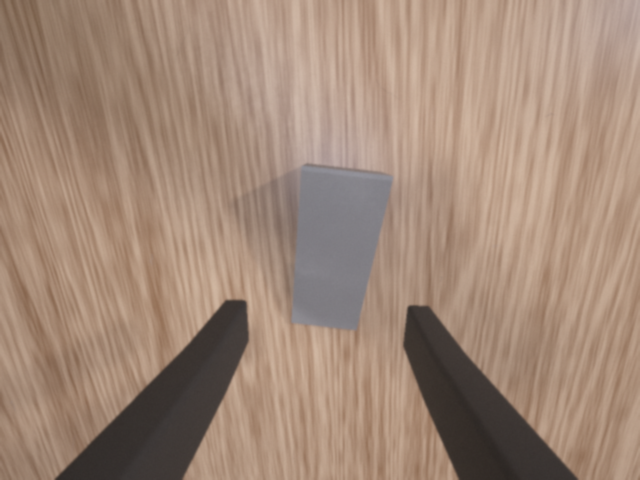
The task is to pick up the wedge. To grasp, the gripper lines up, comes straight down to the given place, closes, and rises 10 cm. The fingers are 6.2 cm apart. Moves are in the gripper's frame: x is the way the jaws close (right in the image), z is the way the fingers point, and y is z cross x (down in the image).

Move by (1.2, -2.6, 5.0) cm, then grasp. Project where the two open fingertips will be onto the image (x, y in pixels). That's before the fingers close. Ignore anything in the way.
(292, 229) and (410, 232)

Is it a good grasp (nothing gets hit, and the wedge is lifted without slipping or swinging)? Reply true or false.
true

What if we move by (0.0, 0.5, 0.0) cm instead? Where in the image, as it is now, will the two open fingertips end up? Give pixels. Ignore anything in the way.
(248, 332) and (403, 337)

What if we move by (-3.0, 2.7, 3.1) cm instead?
(210, 332) and (328, 336)

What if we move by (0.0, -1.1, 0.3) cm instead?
(249, 293) and (405, 297)

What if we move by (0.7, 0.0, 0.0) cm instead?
(264, 322) and (421, 327)

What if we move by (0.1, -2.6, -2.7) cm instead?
(221, 292) and (438, 299)

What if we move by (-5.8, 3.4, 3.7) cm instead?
(164, 335) and (275, 339)

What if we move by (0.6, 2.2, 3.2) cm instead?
(278, 326) and (398, 330)
